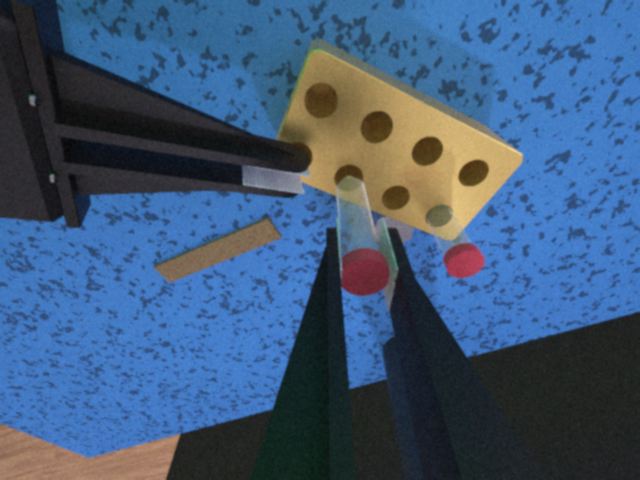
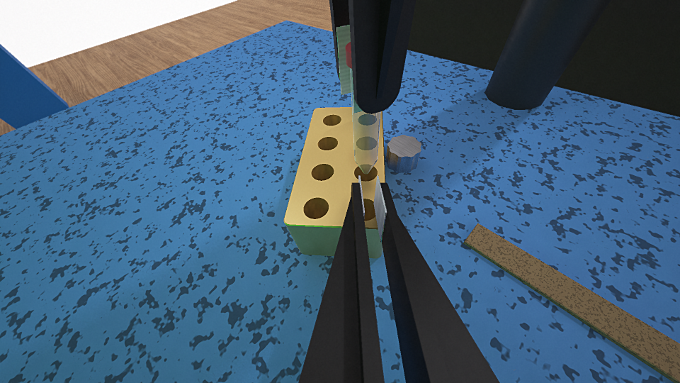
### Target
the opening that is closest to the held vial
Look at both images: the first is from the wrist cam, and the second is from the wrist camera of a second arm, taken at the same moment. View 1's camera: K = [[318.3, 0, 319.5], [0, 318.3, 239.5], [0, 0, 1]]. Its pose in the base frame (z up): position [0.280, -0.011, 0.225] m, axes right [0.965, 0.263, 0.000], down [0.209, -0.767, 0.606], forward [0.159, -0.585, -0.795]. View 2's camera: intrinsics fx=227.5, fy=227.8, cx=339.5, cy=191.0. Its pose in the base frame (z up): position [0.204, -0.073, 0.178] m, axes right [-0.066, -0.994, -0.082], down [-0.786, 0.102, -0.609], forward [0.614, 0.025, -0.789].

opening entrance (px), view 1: [348, 178]
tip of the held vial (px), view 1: [348, 178]
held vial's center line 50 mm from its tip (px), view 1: [356, 225]
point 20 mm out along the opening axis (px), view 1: [351, 194]
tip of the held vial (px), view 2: [365, 172]
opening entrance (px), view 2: [365, 172]
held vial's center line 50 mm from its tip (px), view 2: [366, 114]
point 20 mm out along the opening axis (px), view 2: [365, 152]
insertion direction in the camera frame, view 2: [0.08, 0.61, 0.79]
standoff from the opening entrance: 0 mm
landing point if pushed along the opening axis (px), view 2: [365, 172]
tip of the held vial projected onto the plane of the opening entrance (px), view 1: [348, 178]
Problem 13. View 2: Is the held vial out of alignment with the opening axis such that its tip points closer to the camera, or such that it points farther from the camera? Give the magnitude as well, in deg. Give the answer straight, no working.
farther, 0.1 deg
